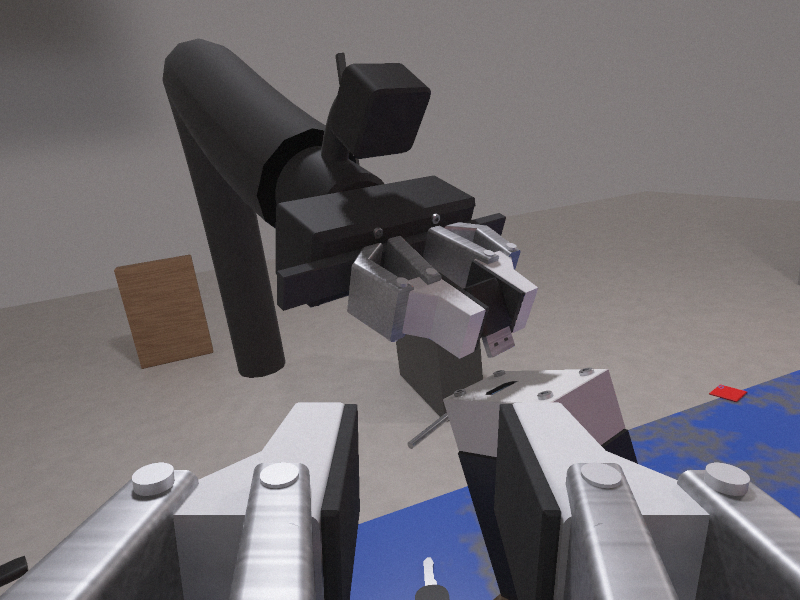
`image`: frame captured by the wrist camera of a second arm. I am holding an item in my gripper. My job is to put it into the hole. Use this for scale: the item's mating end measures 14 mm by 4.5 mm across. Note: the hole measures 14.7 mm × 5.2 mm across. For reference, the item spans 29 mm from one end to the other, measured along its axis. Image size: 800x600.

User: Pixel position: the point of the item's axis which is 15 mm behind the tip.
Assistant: x=489, y=316
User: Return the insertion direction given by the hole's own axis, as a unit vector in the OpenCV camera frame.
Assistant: [0.29, 0.96, 0.04]
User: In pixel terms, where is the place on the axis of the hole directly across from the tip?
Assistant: x=490, y=355
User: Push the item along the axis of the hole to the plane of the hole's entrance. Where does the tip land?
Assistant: x=510, y=385
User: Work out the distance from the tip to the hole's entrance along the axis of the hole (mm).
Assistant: 14.0
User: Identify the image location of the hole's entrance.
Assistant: x=500, y=388
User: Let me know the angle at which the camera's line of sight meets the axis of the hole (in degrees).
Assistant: 76
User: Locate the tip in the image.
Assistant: x=500, y=352
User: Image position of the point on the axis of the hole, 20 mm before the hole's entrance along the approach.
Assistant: x=486, y=340
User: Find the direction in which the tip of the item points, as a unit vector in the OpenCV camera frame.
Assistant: [0.31, 0.95, 0.05]
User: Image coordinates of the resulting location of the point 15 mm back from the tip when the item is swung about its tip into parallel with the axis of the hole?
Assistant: x=489, y=316
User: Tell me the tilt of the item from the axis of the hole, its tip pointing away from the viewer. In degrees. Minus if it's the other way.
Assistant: 1
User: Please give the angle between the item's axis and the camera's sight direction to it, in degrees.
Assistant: 79
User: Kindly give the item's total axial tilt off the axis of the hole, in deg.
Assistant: 1
